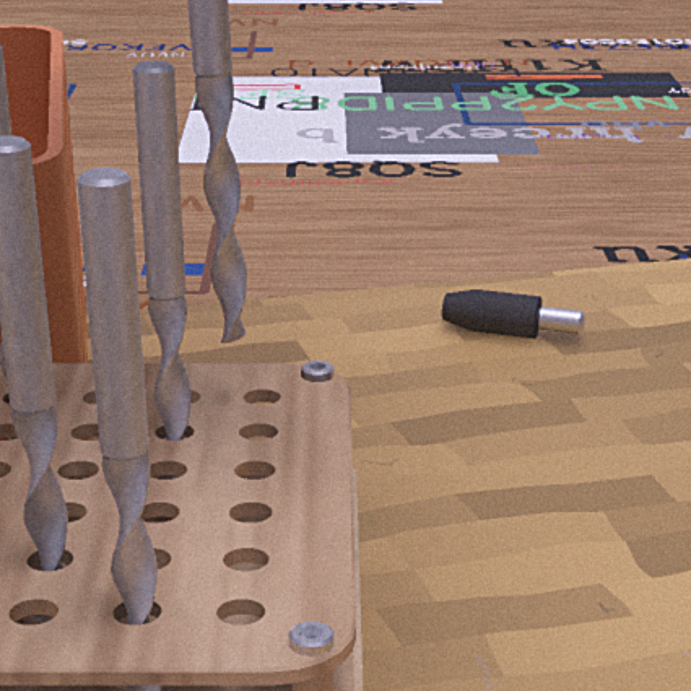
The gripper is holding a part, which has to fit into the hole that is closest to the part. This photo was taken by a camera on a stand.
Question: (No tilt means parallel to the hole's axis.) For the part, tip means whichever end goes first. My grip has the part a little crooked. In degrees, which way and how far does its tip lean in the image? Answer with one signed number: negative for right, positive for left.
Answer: -2°
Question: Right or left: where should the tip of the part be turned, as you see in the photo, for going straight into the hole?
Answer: left
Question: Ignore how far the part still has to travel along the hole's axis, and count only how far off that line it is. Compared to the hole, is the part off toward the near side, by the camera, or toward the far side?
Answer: Toward the near side, 1.1 mm.
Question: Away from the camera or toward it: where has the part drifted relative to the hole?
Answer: Toward it
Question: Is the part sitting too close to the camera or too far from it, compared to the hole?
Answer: Too close
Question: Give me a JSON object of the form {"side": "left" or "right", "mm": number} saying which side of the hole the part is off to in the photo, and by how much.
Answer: {"side": "left", "mm": 4.2}
